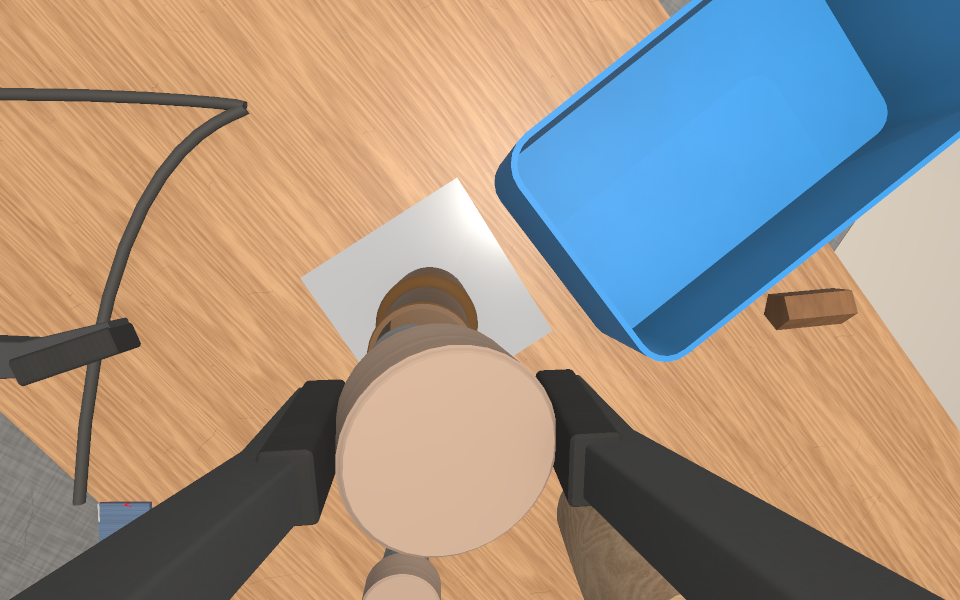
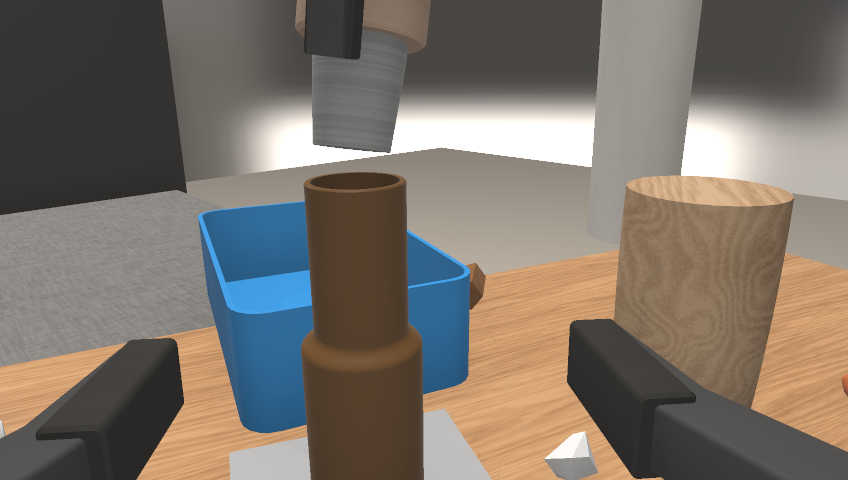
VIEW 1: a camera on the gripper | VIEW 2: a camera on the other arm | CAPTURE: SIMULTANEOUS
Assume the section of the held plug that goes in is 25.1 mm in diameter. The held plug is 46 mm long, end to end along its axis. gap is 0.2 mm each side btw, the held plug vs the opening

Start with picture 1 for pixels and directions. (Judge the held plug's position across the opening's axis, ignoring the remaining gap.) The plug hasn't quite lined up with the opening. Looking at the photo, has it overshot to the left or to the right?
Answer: It has overshot to the left.

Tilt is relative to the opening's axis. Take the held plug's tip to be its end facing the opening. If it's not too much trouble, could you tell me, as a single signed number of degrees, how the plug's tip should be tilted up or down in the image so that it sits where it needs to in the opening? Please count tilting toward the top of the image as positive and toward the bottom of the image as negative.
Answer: -3.7°

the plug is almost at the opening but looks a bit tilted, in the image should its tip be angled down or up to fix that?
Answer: its tip should be angled down.
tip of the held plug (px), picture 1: x=411, y=367
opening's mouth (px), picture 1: x=422, y=357
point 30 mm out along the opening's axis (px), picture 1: x=418, y=391
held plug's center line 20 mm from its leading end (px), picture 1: x=426, y=397
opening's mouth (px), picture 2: x=355, y=180
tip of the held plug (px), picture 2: x=351, y=148
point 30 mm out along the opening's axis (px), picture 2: x=350, y=70
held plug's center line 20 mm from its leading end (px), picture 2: x=358, y=74
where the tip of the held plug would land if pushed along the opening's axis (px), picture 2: x=353, y=182
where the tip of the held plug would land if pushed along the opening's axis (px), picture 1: x=413, y=358
